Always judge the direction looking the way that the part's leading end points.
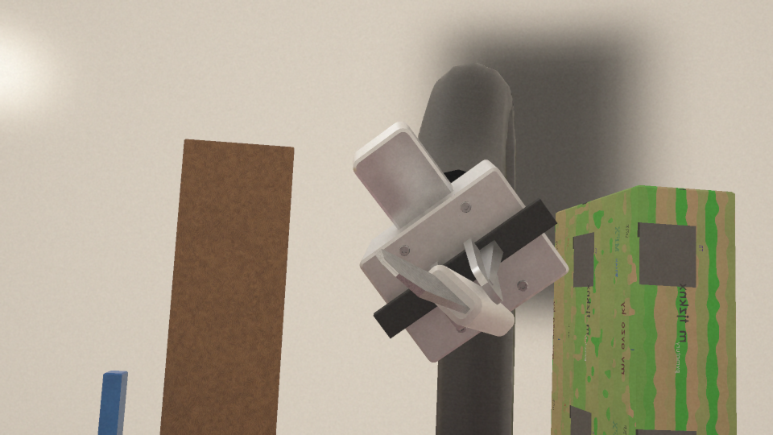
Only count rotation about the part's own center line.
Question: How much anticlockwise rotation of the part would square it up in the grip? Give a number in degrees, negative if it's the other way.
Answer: 13
